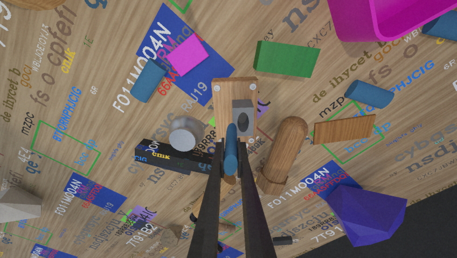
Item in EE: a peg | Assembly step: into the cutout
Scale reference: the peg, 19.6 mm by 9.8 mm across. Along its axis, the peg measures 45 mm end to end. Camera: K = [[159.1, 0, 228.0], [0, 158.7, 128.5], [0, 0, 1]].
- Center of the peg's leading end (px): (231, 132)
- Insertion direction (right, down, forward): [0.01, -0.47, 0.88]

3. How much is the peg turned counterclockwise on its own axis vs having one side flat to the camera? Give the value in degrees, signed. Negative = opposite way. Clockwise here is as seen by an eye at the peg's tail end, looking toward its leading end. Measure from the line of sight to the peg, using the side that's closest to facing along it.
-3
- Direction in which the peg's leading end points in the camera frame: [0.03, -0.50, 0.87]
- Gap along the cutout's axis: 0.5 mm
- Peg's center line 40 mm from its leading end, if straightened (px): (231, 159)
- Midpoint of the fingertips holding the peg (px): (230, 146)

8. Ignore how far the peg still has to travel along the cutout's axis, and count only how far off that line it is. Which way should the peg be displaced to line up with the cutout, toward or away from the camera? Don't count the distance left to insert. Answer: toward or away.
toward

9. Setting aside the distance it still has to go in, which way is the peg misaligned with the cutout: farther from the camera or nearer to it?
Farther
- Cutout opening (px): (243, 122)

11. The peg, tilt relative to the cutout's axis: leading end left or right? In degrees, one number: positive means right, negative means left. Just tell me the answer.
1
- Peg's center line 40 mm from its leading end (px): (230, 160)

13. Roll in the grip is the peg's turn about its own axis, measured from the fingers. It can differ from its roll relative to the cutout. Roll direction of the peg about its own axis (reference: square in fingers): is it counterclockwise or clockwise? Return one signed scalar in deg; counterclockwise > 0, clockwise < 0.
-4

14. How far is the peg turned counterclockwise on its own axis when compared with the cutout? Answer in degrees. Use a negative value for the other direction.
-7

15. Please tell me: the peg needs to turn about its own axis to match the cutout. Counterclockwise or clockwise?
Counterclockwise
